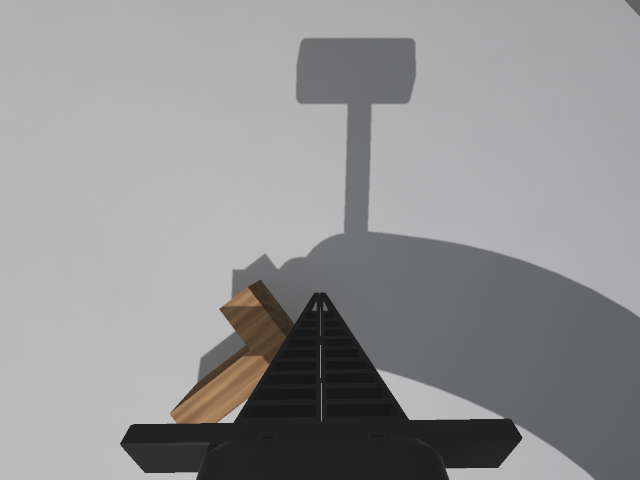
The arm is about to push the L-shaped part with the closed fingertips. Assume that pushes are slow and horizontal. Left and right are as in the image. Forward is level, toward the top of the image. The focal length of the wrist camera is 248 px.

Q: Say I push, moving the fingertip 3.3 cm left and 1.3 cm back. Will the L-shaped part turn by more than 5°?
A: Yes.

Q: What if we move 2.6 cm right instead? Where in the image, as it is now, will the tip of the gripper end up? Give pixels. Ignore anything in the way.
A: (362, 294)
